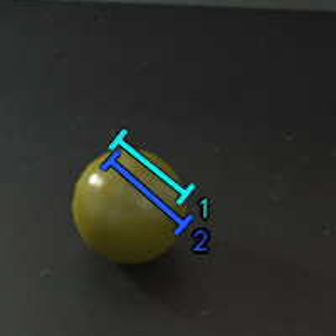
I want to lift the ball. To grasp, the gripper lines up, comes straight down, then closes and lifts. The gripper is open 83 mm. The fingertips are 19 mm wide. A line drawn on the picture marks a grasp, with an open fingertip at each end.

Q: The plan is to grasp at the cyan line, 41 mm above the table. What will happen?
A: A finger hits the ball on the way in.
